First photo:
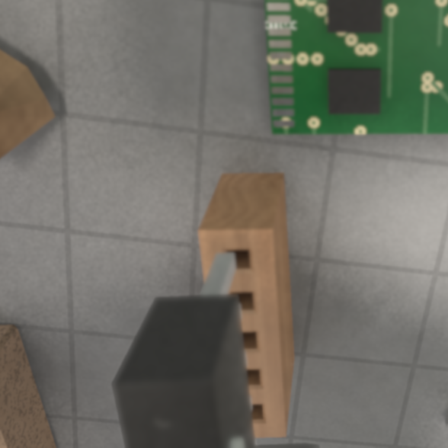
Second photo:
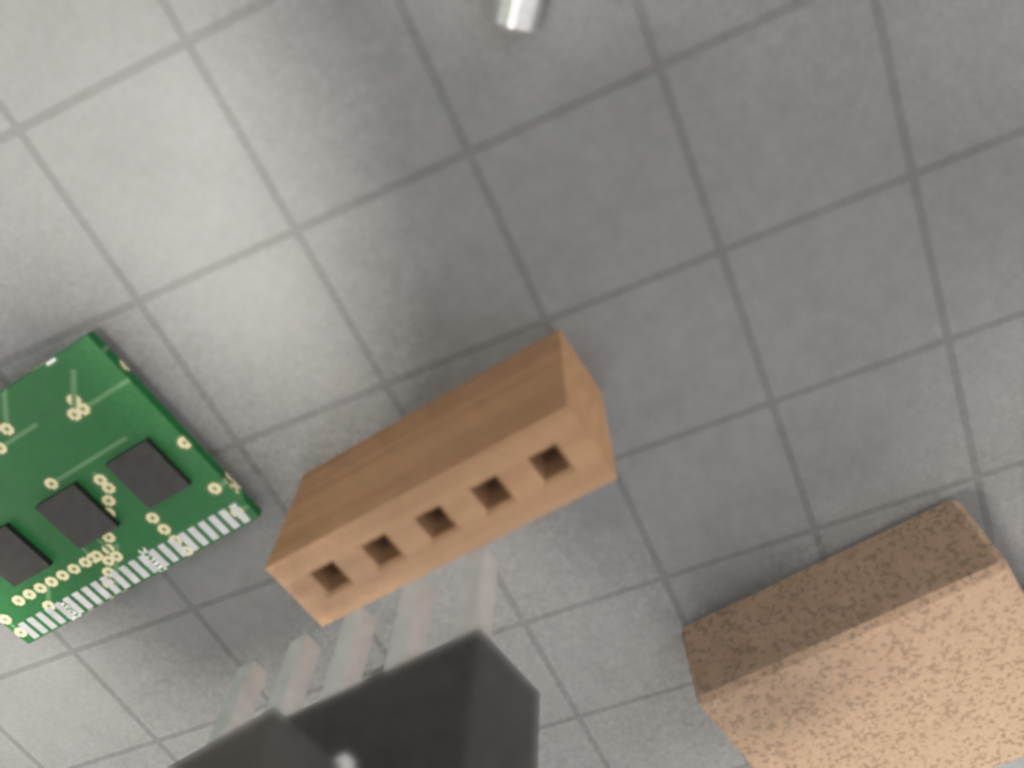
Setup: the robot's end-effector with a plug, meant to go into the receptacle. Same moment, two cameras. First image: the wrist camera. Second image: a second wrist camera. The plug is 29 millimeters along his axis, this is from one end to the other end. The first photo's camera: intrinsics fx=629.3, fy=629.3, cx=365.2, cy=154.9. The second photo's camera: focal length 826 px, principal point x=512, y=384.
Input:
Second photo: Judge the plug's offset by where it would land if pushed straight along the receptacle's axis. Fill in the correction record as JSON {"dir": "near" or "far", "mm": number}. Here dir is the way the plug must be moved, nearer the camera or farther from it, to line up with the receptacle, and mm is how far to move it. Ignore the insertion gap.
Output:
{"dir": "near", "mm": 4.4}
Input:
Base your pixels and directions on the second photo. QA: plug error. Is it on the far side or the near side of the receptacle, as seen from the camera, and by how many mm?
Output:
Far side, 4.4 mm
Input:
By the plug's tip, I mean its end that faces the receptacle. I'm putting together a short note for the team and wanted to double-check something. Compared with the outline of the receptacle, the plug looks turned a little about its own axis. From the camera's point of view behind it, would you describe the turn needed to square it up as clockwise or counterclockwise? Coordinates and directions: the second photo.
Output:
Clockwise
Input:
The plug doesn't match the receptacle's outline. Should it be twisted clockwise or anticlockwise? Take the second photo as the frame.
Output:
clockwise
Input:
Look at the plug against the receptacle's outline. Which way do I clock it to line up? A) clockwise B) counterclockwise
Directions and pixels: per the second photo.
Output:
A
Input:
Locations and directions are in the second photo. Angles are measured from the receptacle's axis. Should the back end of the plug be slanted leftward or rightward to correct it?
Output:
It should be slanted rightward.
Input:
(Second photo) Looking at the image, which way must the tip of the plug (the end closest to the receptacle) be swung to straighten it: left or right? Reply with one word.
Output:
left
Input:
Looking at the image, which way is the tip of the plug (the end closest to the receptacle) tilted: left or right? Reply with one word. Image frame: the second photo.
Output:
right
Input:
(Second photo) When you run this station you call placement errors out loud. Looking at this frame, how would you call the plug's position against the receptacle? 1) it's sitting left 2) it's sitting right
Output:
1
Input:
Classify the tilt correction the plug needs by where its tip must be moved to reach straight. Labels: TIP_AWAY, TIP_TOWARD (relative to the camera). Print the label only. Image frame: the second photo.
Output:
TIP_AWAY
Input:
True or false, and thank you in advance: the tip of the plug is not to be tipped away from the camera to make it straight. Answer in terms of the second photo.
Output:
False
